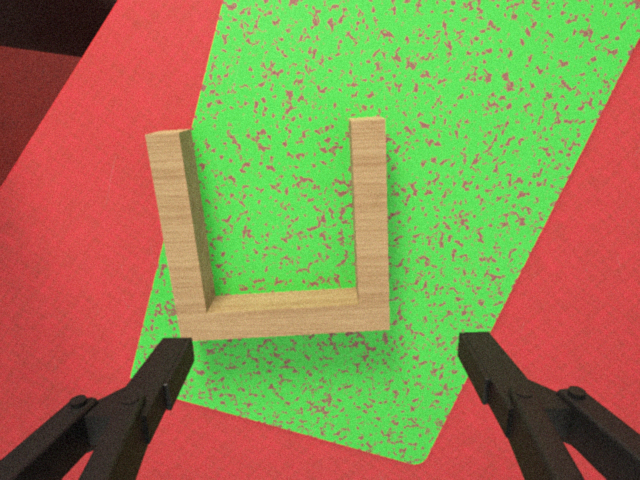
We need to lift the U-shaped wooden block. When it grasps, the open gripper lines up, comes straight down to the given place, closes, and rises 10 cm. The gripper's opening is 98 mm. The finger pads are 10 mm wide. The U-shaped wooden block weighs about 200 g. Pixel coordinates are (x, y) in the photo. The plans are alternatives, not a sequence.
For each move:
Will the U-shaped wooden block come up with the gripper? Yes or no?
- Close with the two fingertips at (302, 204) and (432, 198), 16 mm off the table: Yes
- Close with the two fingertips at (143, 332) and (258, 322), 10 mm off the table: No
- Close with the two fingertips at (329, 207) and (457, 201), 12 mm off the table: Yes
